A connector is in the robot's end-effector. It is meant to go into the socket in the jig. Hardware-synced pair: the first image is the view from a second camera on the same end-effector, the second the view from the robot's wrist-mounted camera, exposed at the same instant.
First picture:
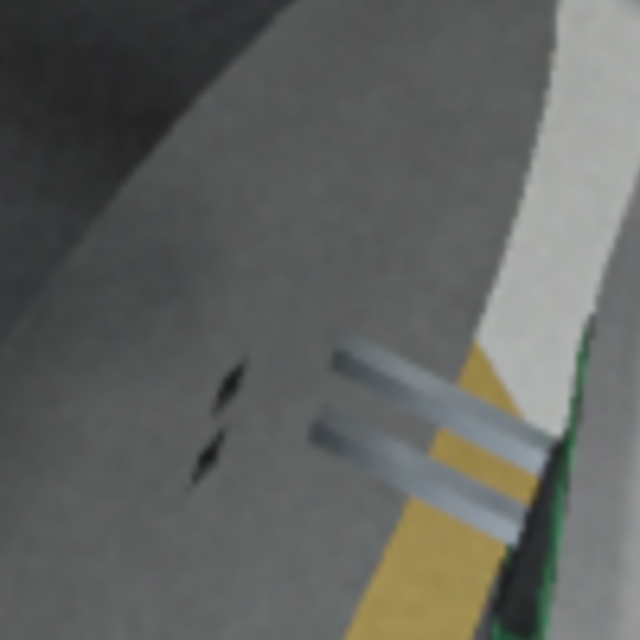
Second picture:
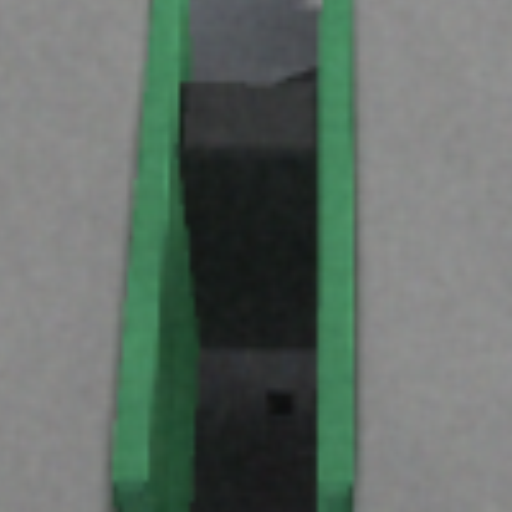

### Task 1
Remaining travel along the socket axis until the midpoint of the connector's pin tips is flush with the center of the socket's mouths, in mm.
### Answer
2 mm
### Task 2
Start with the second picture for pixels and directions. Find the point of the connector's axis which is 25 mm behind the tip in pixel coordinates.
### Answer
(251, 144)
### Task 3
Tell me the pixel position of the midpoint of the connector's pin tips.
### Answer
(265, 370)
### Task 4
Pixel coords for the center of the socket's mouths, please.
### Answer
(304, 402)
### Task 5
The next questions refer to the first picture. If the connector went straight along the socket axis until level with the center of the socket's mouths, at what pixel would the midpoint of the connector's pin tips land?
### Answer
(254, 347)
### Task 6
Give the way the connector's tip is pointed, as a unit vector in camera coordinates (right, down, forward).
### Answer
[-0.90, -0.42, 0.13]
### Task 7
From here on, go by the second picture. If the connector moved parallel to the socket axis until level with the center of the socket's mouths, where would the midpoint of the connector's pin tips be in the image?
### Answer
(266, 385)
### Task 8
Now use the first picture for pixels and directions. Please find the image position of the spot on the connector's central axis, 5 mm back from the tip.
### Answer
(496, 472)
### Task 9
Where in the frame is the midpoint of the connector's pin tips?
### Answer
(327, 386)
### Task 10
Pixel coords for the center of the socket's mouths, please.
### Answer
(218, 423)
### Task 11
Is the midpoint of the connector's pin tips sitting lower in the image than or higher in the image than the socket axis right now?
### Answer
Higher
